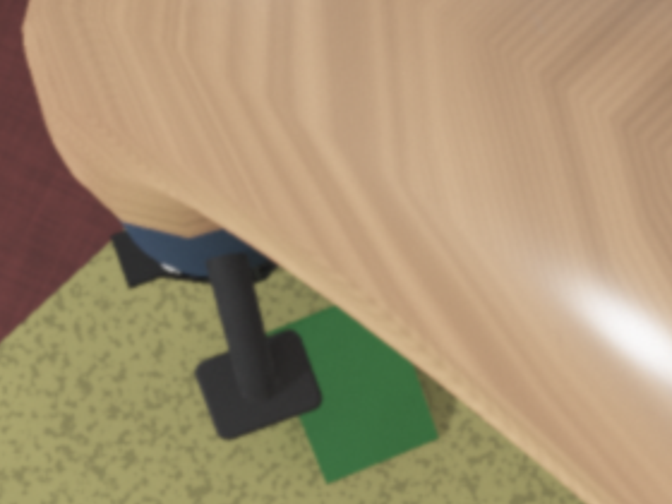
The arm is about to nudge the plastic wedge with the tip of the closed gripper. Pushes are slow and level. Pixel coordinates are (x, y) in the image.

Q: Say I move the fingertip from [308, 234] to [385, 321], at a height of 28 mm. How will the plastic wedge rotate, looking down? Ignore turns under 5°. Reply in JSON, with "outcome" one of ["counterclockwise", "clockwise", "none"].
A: {"outcome": "clockwise"}
